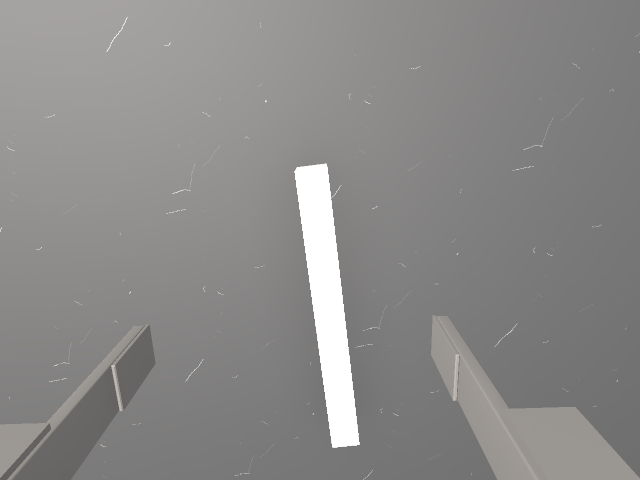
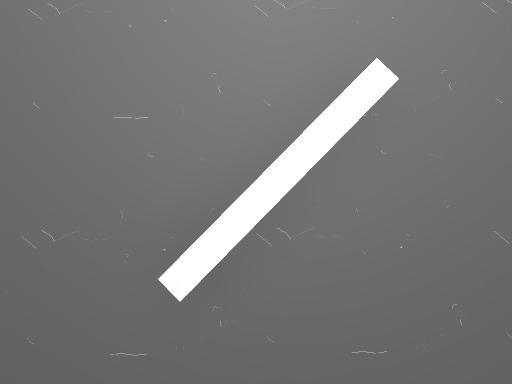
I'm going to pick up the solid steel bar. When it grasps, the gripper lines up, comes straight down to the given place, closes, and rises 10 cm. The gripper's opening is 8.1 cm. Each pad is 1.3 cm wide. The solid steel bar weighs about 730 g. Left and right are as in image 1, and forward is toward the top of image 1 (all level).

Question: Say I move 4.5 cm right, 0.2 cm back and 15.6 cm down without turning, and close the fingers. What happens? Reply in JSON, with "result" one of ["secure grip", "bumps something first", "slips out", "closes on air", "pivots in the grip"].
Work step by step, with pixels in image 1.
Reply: Open fingertips: [313, 226] and [438, 222]
Their height above the table: 0.4 cm
Way in: a finger hits the solid steel bar at [312, 244].
Answer: {"result": "bumps something first"}

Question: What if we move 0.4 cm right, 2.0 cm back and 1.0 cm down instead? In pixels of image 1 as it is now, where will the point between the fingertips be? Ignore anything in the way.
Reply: [307, 381]

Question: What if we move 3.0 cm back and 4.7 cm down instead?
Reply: [300, 348]

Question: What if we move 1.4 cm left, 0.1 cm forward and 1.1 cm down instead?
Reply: [248, 319]

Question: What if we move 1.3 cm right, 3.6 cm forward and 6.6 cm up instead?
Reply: [361, 342]
